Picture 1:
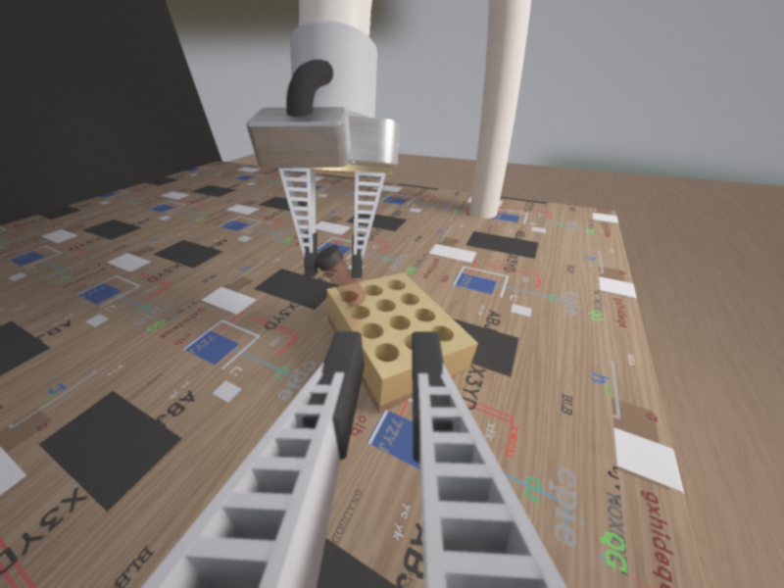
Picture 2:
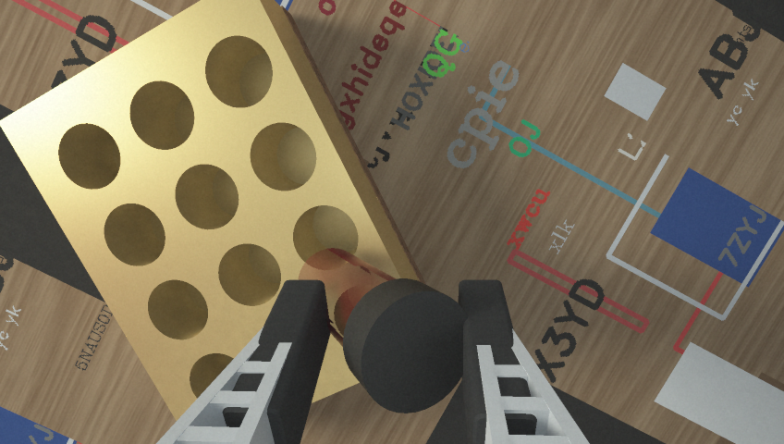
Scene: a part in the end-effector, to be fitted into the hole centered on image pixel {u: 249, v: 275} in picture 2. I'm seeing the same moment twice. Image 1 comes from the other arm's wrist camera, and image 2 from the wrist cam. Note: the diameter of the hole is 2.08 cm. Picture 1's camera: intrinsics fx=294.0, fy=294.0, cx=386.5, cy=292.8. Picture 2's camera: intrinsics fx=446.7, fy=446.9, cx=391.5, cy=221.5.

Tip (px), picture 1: x=357, y=299
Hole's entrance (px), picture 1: x=385, y=305
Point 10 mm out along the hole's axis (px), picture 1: x=386, y=297
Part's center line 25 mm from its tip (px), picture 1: x=344, y=280
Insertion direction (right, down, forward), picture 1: [-0.07, 0.82, 0.57]
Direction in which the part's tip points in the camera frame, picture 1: [0.43, 0.72, 0.54]
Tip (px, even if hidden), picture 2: x=329, y=279
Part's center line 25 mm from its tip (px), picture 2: x=359, y=304
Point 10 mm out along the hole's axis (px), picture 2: x=236, y=284
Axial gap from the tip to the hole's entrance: 6 mm
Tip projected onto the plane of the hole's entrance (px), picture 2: x=333, y=274
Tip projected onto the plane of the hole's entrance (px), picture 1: x=357, y=304
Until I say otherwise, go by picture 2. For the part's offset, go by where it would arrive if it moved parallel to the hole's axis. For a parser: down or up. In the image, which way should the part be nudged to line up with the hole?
down
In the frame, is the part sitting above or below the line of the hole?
Above
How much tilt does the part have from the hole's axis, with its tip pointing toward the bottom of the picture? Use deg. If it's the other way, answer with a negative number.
1
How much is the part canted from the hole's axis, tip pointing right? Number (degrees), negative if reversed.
-30
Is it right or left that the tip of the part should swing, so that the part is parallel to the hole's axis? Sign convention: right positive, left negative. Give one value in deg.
30
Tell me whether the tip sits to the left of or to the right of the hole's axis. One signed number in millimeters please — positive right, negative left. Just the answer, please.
28
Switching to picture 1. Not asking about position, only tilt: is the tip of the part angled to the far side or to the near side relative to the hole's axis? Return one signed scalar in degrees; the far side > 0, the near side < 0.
2
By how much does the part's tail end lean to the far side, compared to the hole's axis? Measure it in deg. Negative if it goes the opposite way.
-2
